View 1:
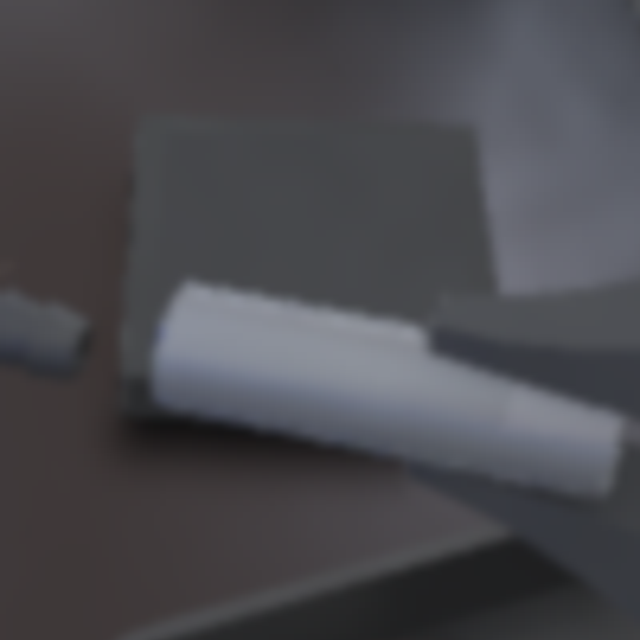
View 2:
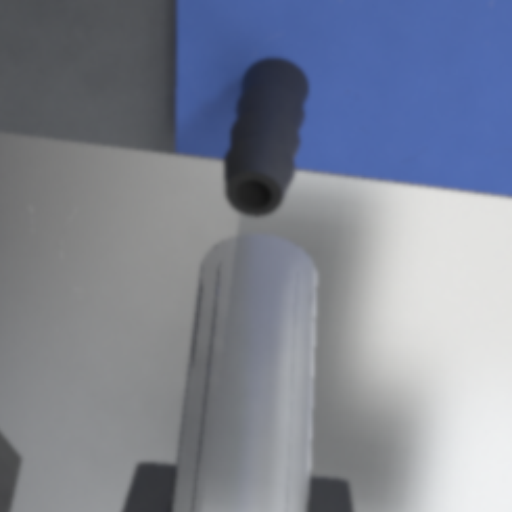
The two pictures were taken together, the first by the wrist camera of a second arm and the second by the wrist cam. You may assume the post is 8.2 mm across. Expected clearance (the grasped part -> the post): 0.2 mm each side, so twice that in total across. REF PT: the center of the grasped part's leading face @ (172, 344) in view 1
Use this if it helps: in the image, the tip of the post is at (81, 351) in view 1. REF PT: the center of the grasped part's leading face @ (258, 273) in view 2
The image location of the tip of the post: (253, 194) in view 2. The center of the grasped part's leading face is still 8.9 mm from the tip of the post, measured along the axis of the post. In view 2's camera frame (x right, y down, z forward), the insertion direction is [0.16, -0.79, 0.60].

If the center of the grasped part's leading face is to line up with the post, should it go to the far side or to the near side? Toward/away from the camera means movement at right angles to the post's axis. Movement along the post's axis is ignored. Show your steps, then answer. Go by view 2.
View 2: leading end at (258, 273), post at (253, 194)
View 1: leading end at (172, 344), post at (81, 351)
Let g be the gap along the axis, d the offset away from view 2's camera, and s the offset to the right in view 2
s ≈ 2.1 mm
In view 2 it looks 8.0 mm out along the axis: 0.66 g + 0.75 d - 0.01 s = 8.0
In view 1 it looks 8.8 mm out along the axis: 0.96 g + 0.22 d - 0.16 s = 8.8
Solving: g = 8.9 mm, d = 2.9 mm
Answer: near side
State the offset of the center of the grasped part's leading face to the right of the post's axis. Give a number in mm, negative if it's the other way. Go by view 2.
+2.1
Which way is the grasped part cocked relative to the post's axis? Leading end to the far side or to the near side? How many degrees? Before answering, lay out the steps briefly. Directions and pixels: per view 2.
If it were straight, the grasped part would be seen about 46° from end-on
It's seen about 47° from end-on
Its tail end leans 47 - 46 = 1° to the far side, so its leading end points to the near side
Answer: near side, 1 degree
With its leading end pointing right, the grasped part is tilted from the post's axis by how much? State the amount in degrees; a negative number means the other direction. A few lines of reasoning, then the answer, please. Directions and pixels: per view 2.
Leading end at (258, 273)
20 mm back along its center line: (246, 427)
If it were straight, that would be at (230, 422)
The difference has a component of 16.0 px right
At about 10.51 px/mm, that's 16.0 / 10.51 = 1.5 mm
Its tail end leans asin(1.5 / 20) = 4° that way, so its leading end points left
Answer: -4
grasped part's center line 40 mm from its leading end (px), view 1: (573, 425)
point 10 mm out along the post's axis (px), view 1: (170, 377)
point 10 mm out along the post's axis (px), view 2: (240, 258)
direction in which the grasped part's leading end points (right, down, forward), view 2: [0.08, -0.81, 0.58]
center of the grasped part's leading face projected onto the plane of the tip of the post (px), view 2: (268, 217)
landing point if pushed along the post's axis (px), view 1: (94, 321)
